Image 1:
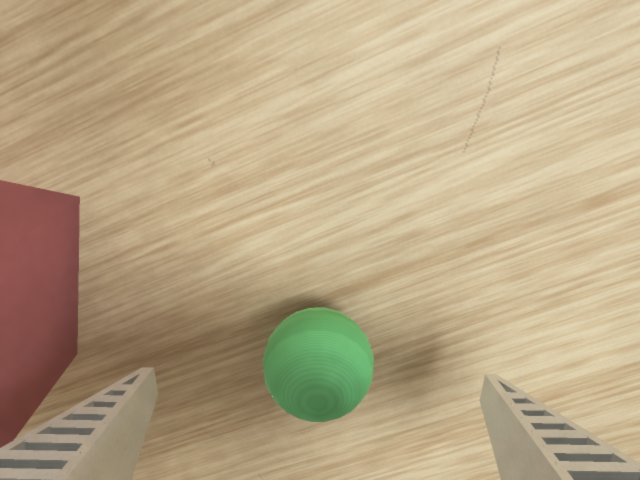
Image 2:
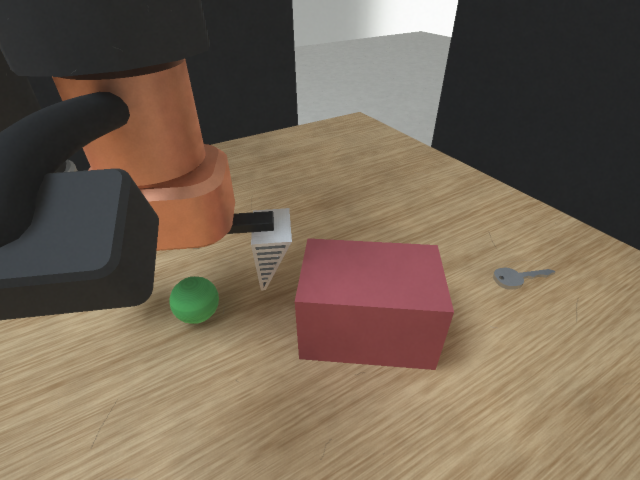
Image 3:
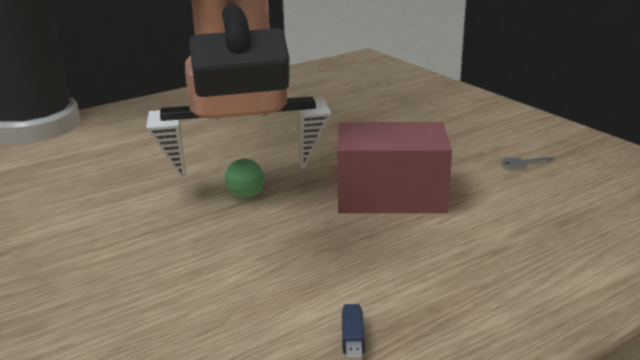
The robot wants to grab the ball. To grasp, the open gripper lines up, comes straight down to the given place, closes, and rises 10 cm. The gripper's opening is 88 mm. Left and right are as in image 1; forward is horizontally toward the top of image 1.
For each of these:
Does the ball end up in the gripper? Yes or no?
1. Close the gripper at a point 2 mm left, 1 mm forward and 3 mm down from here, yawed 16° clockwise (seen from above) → Yes
